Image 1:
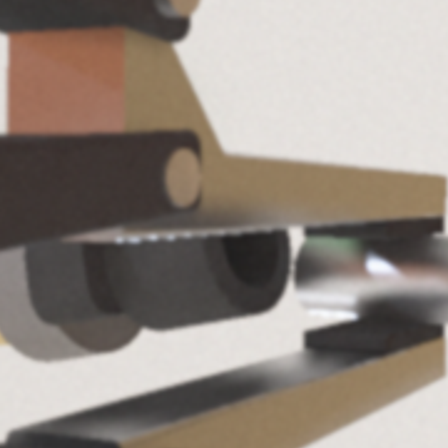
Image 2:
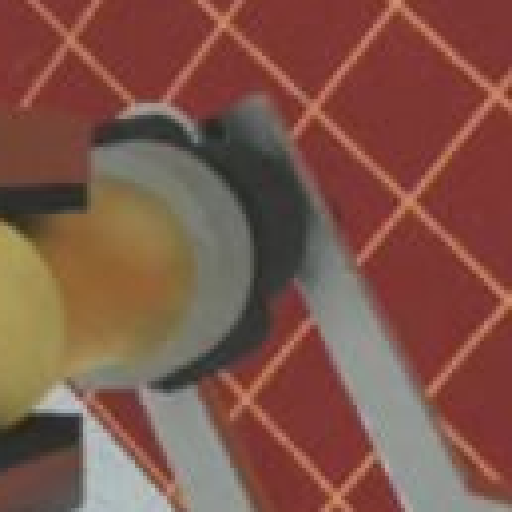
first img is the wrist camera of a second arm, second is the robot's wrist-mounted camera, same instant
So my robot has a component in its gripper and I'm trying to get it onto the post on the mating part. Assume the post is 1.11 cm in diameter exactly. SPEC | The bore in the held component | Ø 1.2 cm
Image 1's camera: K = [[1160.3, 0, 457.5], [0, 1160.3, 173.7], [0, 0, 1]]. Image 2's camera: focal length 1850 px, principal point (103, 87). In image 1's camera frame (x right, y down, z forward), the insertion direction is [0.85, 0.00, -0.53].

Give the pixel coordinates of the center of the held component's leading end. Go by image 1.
(251, 241)

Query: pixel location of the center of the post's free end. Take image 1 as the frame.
(319, 272)

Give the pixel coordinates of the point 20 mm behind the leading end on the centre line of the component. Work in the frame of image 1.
(129, 266)

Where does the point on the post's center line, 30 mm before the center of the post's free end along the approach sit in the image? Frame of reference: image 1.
(159, 262)

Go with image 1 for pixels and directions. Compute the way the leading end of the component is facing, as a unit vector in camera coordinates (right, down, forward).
[0.89, -0.19, -0.42]

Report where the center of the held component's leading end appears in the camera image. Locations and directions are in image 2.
(224, 225)

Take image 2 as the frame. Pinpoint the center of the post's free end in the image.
(150, 152)

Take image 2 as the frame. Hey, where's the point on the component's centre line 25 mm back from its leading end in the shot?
(143, 255)

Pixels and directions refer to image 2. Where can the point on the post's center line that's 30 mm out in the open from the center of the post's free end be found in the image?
(80, 118)

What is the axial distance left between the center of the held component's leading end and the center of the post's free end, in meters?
0.0021

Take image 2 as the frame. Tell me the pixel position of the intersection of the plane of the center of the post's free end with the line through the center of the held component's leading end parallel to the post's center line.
(227, 226)

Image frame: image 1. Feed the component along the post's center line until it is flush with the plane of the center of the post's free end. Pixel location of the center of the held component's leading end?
(263, 242)

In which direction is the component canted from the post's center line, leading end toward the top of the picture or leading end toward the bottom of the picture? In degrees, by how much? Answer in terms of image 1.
12° up

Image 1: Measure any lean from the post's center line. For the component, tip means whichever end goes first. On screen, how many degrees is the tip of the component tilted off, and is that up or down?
12°, up

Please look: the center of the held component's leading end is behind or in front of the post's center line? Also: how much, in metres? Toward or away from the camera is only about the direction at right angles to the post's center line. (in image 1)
0.0115 m in front

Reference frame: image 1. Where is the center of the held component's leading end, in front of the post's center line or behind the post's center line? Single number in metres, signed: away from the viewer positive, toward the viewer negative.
-0.0115

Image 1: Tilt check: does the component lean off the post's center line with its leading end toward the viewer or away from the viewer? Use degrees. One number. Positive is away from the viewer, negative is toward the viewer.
5

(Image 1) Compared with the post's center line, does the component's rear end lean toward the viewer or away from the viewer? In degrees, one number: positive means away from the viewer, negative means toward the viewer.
-5
